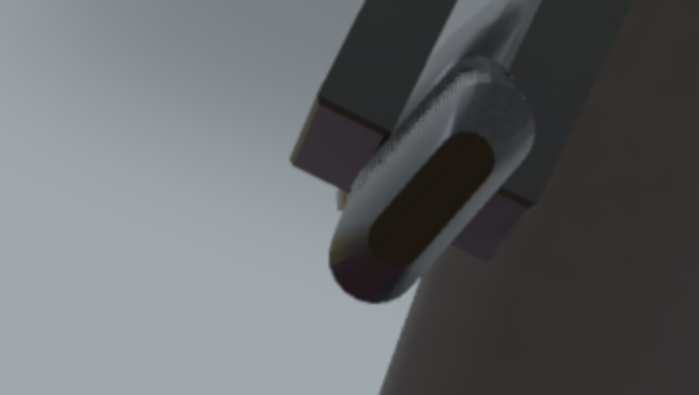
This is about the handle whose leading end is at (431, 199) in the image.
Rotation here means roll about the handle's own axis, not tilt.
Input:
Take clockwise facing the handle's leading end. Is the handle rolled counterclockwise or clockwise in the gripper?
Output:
Clockwise
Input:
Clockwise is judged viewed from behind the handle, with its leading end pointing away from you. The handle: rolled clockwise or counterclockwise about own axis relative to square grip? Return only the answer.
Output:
Counterclockwise
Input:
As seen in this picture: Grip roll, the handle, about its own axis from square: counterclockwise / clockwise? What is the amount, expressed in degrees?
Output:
Clockwise, 15 deg
